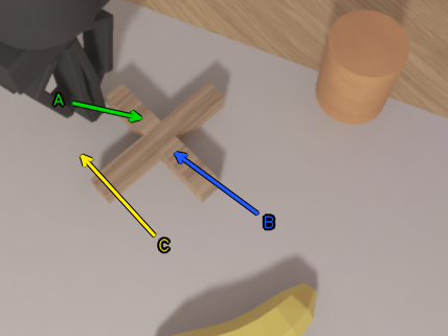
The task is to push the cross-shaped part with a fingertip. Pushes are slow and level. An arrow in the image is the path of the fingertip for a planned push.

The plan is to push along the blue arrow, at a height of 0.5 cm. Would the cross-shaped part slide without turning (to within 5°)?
Yes.
